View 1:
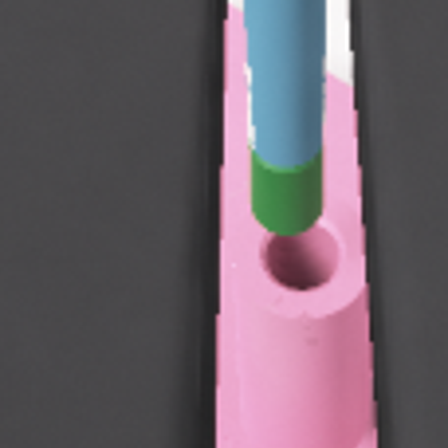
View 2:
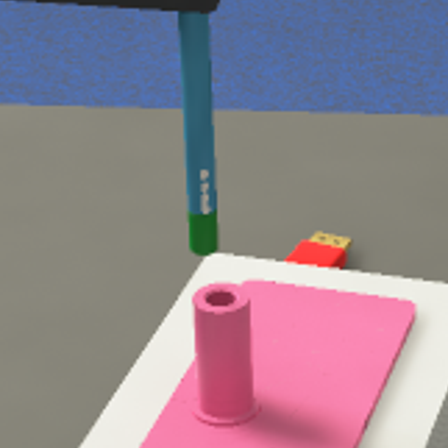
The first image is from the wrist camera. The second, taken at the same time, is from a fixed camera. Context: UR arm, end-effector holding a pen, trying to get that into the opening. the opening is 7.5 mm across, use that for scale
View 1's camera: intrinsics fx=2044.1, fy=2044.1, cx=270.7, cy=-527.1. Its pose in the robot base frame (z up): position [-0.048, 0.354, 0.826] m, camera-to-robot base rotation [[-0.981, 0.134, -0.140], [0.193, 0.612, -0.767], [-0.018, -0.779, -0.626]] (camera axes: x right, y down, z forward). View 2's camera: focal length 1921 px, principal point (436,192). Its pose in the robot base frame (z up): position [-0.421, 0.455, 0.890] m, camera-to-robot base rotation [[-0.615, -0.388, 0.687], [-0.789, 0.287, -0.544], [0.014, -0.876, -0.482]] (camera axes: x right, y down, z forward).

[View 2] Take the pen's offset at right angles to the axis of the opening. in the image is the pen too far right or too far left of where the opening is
too far left
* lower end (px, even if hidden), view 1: (287,207)
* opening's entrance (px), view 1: (302,252)
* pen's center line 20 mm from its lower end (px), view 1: (285,83)
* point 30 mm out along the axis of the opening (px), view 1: (300,75)
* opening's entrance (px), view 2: (221,297)
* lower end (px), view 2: (204,251)
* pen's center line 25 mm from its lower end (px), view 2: (200,161)
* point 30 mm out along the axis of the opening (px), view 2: (216,191)
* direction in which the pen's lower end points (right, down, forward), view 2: [-0.02, 0.87, 0.49]
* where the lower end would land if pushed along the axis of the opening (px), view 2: (206,297)
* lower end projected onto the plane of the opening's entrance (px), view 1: (289,282)
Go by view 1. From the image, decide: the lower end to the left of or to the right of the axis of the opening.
left
